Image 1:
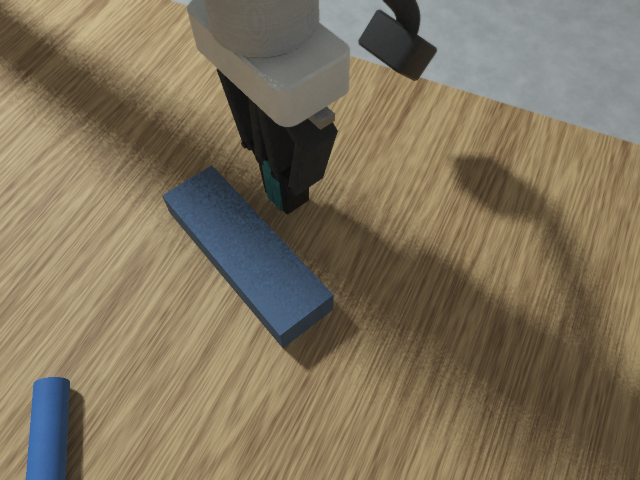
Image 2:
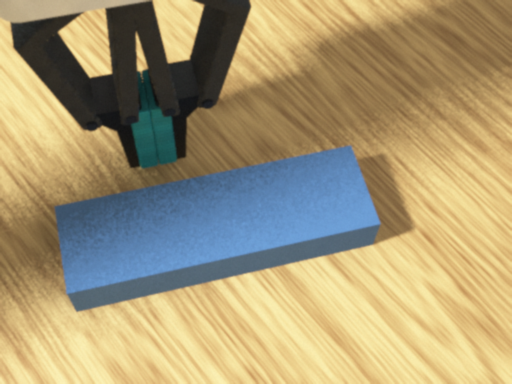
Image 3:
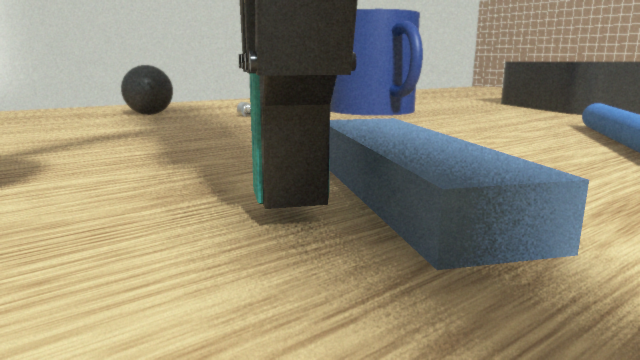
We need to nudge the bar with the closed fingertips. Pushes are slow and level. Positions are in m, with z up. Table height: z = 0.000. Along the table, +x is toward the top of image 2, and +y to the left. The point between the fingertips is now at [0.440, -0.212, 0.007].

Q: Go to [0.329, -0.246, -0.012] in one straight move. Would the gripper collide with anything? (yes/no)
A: yes
